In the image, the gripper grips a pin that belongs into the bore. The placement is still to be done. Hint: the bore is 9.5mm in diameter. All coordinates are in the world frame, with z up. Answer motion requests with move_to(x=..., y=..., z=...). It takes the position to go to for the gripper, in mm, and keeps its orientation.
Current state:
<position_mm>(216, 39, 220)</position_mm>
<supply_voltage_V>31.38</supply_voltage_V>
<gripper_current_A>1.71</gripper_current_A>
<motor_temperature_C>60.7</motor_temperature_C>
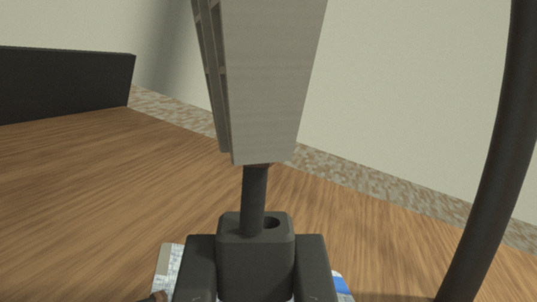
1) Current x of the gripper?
216
